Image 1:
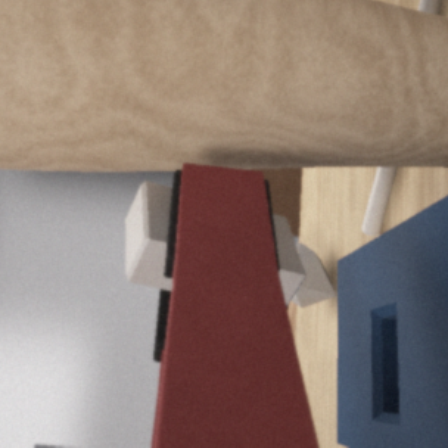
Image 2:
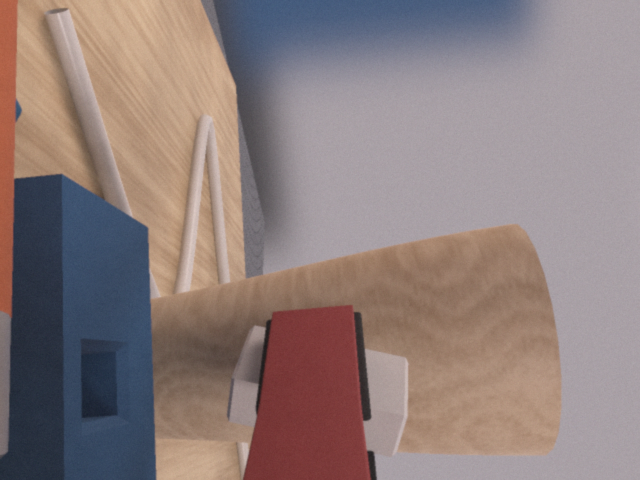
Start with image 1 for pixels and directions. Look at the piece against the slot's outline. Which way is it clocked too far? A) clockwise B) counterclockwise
B

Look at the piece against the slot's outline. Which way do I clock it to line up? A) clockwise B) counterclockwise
A

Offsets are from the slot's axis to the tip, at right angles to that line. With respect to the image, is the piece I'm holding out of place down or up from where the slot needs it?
up

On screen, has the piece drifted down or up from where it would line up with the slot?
Up

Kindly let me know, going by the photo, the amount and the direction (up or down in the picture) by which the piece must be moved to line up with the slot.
Down, 17 mm

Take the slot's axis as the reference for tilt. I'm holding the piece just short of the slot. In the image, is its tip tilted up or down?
Down

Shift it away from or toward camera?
Toward

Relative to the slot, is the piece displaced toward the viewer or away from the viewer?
Away from the viewer

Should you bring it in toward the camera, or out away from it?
In toward the camera

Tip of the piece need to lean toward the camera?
Yes

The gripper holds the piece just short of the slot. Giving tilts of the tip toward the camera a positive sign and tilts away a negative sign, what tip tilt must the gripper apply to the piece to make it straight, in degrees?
+16.1°

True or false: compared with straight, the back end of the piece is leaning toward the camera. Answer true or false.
true
